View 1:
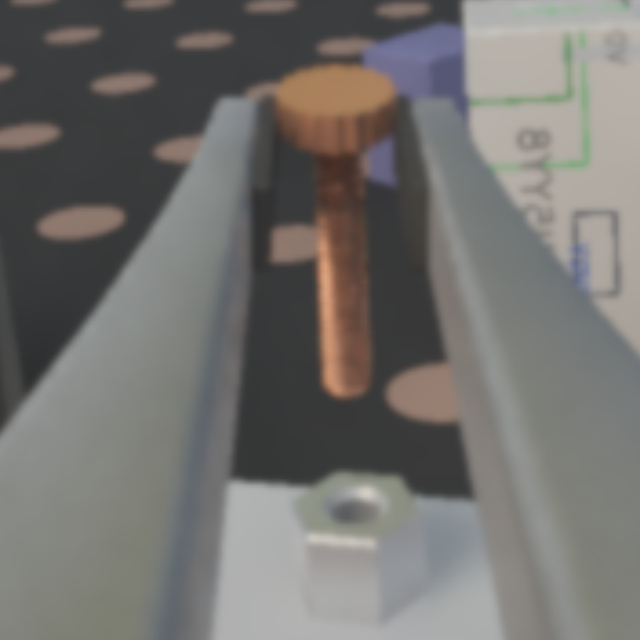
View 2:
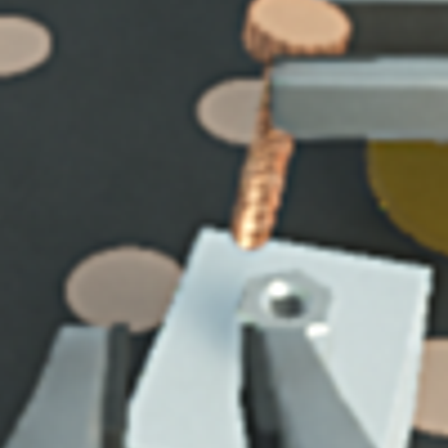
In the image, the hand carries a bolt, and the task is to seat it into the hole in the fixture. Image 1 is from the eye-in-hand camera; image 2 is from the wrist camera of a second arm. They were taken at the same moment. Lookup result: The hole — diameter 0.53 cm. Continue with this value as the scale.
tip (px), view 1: (346, 382)
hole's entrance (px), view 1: (355, 505)
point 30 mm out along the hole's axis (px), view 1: (336, 232)
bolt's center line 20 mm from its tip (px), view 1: (340, 217)
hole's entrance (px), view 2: (286, 301)
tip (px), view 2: (248, 239)
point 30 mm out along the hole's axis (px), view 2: (295, 122)
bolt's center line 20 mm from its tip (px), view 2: (277, 115)
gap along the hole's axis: 11 mm
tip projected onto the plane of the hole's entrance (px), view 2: (247, 301)
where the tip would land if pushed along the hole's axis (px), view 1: (353, 477)
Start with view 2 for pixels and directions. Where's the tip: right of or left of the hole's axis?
left
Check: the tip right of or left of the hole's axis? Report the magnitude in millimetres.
left, 5 mm
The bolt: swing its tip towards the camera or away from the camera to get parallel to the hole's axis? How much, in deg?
away, 2°
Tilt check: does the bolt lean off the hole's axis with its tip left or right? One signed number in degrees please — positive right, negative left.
-9
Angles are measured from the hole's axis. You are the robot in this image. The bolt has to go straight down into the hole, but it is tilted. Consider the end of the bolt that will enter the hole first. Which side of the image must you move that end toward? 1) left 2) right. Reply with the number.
2
